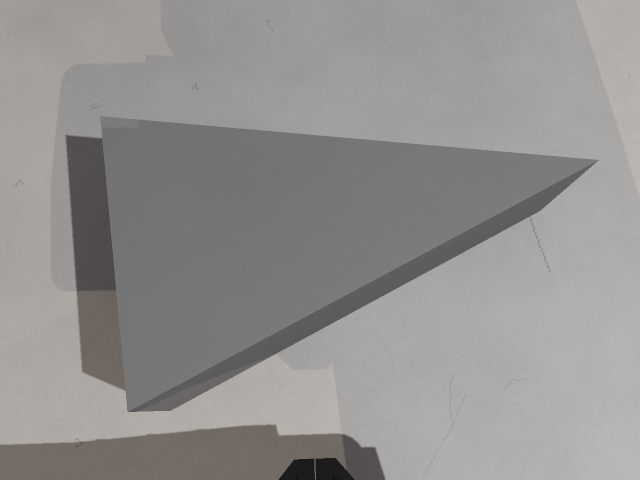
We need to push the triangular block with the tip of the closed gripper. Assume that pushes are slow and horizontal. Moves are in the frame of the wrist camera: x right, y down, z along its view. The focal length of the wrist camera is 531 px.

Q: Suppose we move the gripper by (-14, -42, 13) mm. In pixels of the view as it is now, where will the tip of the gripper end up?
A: (251, 251)

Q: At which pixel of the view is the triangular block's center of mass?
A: (285, 241)

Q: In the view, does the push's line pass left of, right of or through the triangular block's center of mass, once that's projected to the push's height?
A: Left of it

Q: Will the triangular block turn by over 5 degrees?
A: Yes.

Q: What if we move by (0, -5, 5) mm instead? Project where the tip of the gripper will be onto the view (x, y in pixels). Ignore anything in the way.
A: (315, 432)

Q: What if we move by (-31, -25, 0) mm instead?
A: (156, 342)
